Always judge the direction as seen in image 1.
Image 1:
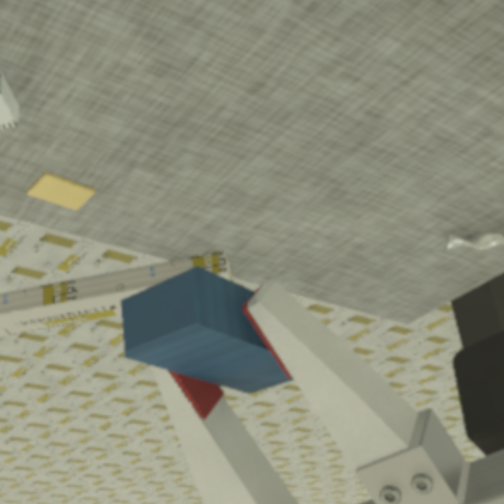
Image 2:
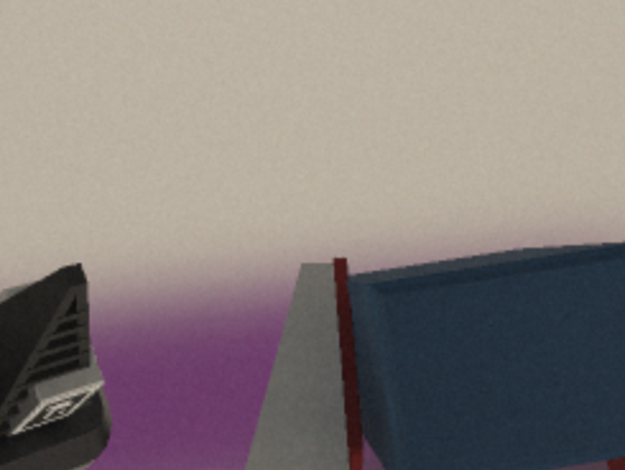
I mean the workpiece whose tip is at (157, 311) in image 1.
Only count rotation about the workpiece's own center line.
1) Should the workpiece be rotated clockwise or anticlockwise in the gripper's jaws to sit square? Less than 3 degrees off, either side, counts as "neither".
Anticlockwise
